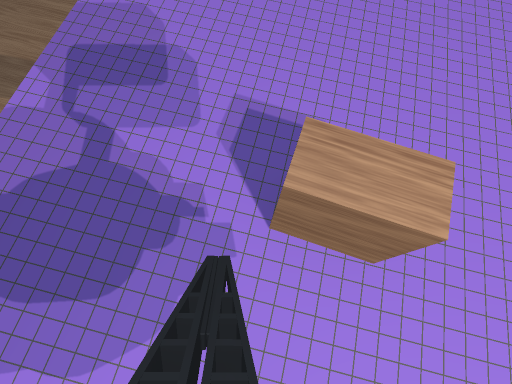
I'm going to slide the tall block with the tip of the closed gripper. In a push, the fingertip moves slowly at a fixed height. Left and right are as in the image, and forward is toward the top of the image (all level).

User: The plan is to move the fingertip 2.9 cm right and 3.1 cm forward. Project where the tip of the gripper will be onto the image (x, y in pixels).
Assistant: [290, 188]

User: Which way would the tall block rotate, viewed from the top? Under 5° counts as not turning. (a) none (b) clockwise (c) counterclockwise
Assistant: b

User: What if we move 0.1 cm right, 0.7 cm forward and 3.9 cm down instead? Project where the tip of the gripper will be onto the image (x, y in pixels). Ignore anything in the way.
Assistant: [226, 259]

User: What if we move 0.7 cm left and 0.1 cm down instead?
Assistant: [200, 263]
